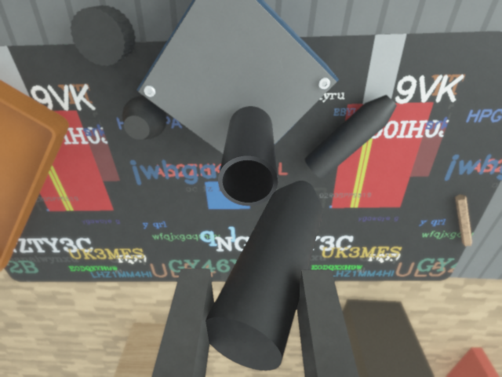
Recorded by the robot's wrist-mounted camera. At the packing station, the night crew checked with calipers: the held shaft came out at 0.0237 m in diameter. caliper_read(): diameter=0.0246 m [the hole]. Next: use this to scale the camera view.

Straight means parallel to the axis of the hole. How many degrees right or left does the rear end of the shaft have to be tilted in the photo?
19° right.
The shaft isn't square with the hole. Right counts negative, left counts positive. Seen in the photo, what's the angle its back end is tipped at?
19°
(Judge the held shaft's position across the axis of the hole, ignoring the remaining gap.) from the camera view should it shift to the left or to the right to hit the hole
to the left
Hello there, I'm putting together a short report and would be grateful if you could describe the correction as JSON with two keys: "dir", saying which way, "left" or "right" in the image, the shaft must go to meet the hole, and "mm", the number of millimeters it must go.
{"dir": "left", "mm": 26}
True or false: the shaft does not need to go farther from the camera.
True
